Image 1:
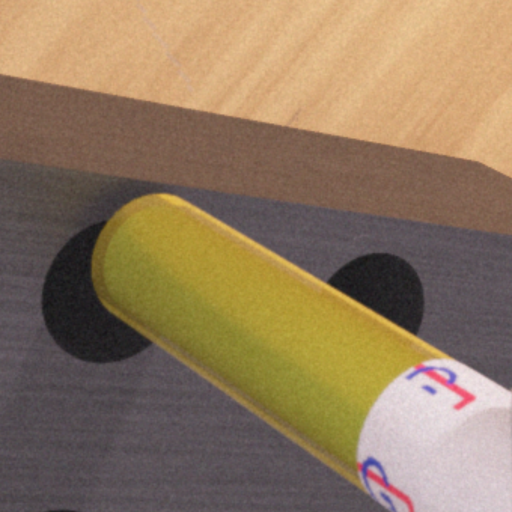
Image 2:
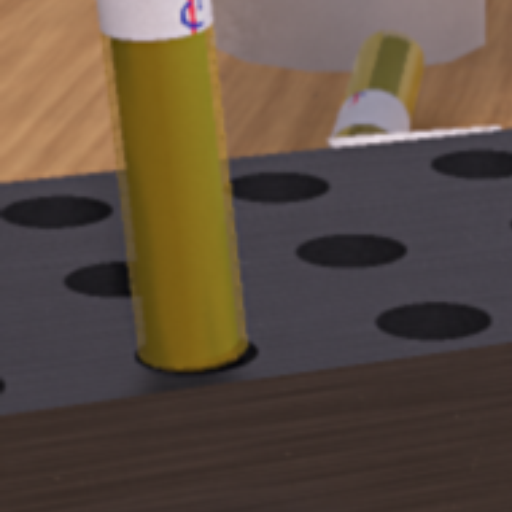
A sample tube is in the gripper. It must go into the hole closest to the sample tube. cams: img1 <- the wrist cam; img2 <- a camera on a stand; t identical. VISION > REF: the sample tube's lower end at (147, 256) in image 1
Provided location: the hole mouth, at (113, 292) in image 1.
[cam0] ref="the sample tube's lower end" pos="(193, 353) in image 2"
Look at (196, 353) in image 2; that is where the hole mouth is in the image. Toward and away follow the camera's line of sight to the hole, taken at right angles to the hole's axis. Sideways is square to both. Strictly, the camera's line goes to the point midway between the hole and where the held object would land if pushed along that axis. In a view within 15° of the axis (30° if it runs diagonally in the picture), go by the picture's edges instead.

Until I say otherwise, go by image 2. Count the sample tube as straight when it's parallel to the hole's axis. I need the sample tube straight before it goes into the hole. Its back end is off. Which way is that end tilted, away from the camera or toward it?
Toward the camera.
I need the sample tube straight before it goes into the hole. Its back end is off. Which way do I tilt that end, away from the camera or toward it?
Away from the camera.
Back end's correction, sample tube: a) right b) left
a
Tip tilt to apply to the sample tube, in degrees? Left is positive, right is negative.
+4°
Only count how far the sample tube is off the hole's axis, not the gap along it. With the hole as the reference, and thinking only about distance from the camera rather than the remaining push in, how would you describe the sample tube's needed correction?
Further from the camera
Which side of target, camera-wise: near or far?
Near.
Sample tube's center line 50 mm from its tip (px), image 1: (372, 402)
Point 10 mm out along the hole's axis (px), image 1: (146, 319)
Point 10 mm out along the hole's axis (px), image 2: (194, 299)
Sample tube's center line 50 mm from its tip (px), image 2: (162, 77)
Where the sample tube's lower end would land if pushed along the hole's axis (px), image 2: (194, 367)
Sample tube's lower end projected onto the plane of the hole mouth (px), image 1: (139, 250)
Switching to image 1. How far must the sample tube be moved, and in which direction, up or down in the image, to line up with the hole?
6.6 mm down
